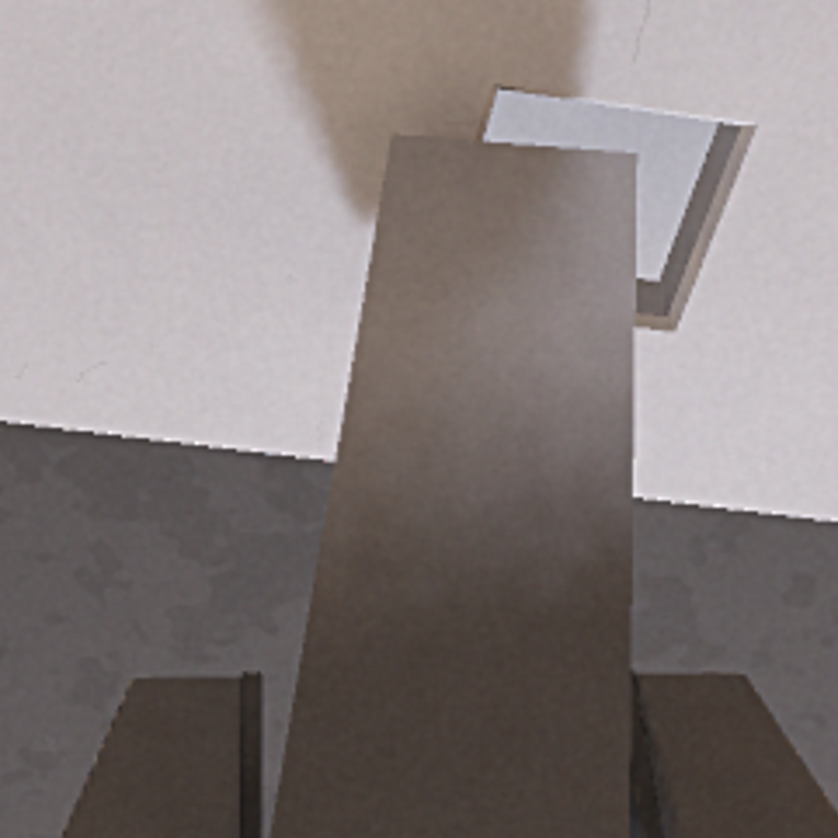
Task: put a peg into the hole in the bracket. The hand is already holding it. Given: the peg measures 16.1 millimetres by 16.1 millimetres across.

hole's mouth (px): [588, 215]
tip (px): [505, 243]
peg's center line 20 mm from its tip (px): [487, 434]
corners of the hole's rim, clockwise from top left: [499, 95], [744, 131], [668, 323], [441, 293]
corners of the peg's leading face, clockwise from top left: [391, 134], [637, 153], [611, 345], [383, 325]
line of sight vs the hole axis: 38°
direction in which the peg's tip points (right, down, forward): [0.12, -0.65, 0.75]
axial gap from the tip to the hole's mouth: 5 mm
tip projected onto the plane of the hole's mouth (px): [498, 203]

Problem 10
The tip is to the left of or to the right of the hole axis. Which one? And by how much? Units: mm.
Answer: 6 mm left

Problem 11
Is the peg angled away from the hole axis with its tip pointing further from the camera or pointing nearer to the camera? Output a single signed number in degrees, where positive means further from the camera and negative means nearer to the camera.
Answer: 3

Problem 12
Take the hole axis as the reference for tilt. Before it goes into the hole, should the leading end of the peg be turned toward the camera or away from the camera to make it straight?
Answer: toward

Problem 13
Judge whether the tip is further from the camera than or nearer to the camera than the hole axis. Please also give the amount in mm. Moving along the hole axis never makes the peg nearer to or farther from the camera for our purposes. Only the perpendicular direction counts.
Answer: 2 mm nearer

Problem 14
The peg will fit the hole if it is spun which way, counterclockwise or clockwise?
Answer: clockwise

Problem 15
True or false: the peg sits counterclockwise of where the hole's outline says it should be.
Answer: True.

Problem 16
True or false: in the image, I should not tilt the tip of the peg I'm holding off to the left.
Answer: False

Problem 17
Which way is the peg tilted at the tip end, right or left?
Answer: Right
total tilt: 9°
